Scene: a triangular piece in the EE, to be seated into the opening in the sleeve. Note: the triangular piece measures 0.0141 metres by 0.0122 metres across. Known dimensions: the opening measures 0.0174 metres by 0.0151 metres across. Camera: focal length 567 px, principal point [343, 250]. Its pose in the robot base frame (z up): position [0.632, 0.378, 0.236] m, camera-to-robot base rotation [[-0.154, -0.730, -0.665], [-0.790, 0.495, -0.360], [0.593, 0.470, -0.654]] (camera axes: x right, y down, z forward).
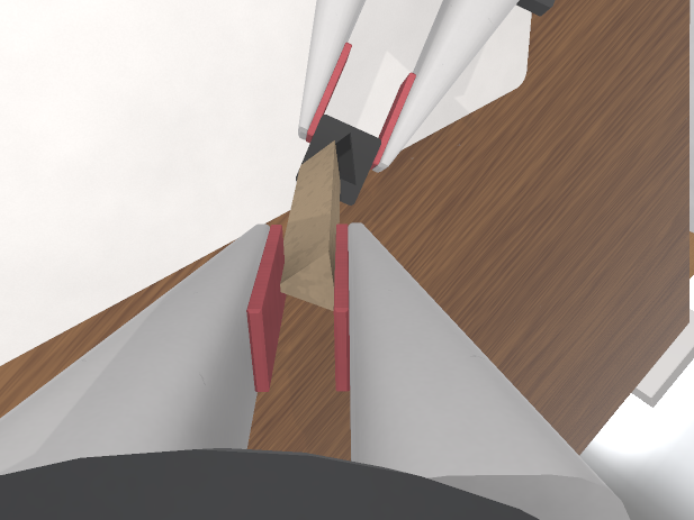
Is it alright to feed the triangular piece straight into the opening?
Not yet. Tilt the triangular piece's back end 14° up in the image, pivoting on its tip. Shift the triangular piece 4.3 mm right. Then slide it straight in.
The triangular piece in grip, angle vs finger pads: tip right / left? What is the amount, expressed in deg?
0°
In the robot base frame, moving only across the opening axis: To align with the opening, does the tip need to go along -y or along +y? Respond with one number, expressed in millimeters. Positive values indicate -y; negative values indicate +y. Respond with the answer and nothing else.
3.6
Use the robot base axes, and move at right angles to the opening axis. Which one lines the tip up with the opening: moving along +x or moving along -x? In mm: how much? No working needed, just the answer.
-x, 0.3 mm
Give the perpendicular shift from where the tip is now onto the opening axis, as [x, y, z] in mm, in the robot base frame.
[-0.3, -3.6, 2.3]
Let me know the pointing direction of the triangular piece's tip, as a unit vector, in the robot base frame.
[-0.27, -0.55, -0.79]
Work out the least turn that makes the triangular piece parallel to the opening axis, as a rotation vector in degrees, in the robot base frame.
[3, 11, -8]
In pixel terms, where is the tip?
[325, 162]
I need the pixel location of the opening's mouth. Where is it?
[338, 160]
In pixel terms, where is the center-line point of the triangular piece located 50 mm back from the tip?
[318, 224]
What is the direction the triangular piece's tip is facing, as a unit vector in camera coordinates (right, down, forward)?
[0.00, -0.45, 0.90]
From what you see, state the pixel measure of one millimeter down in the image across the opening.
3.1
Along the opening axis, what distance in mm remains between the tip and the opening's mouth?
Unclear from nearly end-on: probably 0 to 13 mm. A look from the side would settle it.
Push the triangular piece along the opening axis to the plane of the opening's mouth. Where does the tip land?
[325, 162]
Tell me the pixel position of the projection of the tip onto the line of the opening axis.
[338, 161]
